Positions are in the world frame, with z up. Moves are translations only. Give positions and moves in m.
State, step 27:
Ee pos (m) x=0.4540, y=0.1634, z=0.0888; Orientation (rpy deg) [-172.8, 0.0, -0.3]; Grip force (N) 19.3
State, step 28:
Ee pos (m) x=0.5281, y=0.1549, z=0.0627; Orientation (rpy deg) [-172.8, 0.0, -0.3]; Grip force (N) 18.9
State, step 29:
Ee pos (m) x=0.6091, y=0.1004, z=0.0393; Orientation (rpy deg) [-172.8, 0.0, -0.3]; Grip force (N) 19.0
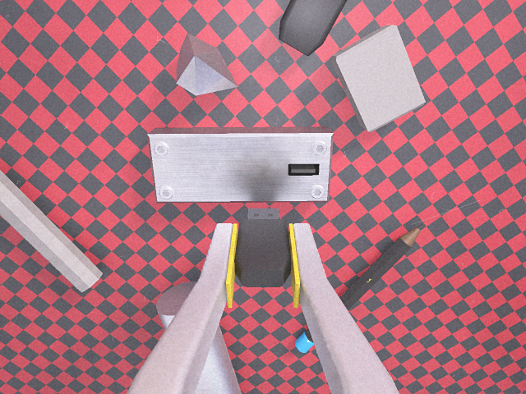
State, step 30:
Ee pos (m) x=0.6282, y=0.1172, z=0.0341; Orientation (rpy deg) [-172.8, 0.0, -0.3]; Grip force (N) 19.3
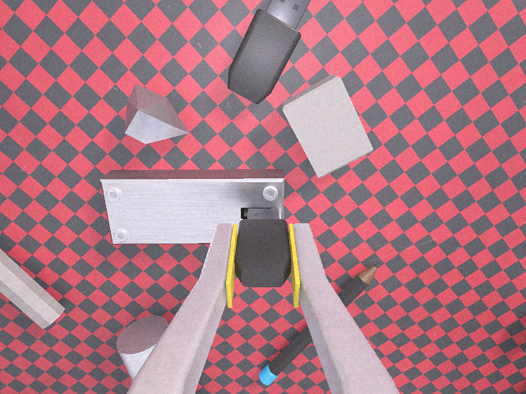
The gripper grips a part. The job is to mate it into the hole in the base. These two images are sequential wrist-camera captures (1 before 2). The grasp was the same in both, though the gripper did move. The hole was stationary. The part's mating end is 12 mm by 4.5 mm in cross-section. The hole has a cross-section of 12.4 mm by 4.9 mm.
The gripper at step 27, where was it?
x=0.4540, y=0.1634, z=0.0888
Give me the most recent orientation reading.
[-172.8, 0.0, -0.3]
